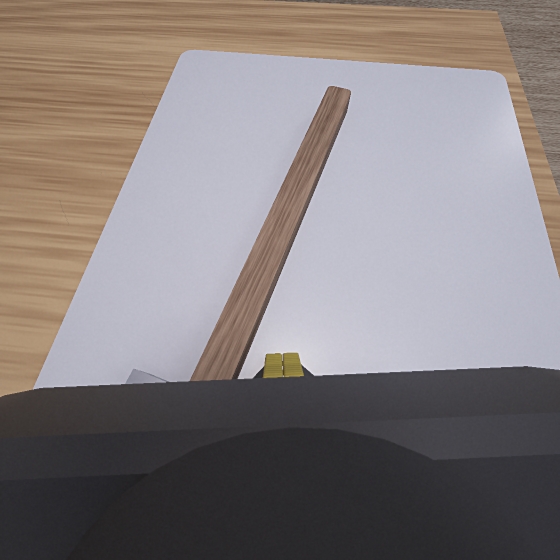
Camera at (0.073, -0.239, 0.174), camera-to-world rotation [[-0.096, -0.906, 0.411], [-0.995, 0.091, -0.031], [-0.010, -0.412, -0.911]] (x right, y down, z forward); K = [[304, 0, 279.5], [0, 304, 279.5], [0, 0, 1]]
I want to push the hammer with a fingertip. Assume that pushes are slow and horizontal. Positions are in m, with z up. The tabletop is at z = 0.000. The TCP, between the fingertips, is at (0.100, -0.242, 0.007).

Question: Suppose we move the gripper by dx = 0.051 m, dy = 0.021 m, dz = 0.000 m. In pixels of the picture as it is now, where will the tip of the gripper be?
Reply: (239, 279)

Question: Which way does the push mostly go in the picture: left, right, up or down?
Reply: up

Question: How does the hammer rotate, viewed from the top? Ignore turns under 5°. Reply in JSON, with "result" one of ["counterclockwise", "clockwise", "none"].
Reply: {"result": "counterclockwise"}
